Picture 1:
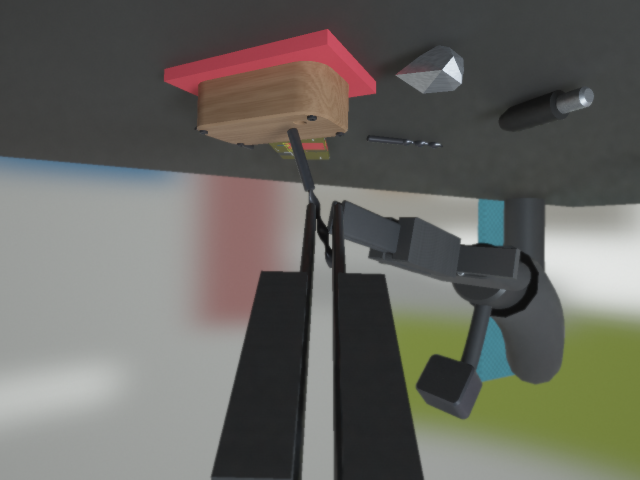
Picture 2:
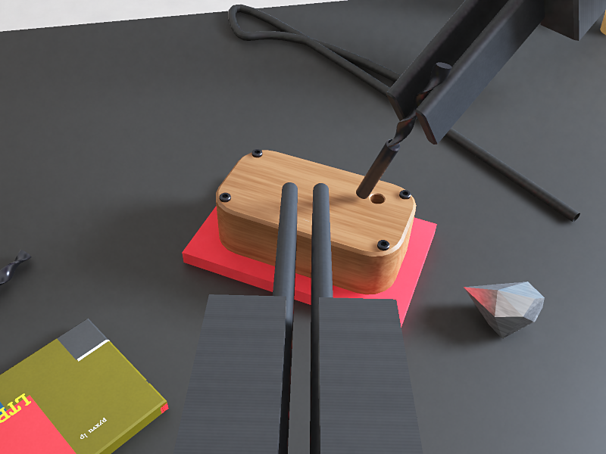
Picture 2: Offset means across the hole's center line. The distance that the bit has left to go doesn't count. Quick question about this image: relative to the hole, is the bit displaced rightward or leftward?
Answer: It's displaced leftward.
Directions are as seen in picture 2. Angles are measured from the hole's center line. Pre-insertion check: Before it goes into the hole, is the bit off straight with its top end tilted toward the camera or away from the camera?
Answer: Its top end is tilted 8° toward the camera.
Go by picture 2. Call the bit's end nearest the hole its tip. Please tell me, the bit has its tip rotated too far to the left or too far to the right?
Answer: Too far to the left.
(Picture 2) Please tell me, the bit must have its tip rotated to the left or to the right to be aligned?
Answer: To the right.
